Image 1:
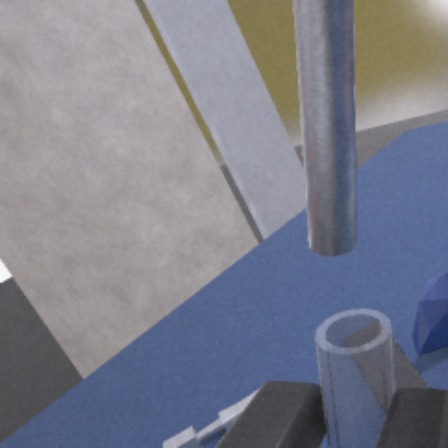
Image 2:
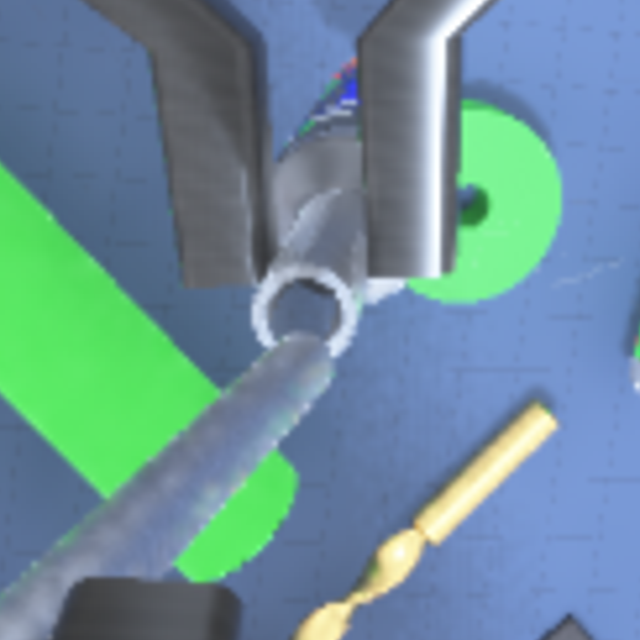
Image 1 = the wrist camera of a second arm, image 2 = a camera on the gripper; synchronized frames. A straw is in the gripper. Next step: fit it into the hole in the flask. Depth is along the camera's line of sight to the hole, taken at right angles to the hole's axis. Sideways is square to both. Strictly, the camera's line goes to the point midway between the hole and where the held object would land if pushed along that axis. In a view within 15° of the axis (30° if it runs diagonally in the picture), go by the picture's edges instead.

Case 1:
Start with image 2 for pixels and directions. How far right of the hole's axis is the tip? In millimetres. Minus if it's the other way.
1.7
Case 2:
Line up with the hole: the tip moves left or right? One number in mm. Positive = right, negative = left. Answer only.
-1.7
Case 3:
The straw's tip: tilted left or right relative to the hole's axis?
right
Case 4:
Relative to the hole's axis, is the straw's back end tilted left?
yes
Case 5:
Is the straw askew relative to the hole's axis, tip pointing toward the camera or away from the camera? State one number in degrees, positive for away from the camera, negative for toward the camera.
4
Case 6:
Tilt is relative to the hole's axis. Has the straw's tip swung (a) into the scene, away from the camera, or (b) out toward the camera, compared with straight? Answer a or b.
a
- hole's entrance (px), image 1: (353, 330)
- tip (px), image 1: (333, 242)
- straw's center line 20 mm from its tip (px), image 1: (328, 108)
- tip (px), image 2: (301, 365)
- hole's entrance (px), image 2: (304, 315)
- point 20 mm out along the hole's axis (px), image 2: (273, 387)
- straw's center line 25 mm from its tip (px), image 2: (224, 444)
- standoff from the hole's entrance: 14.5 mm
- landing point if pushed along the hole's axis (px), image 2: (321, 315)
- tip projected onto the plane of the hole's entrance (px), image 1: (342, 329)
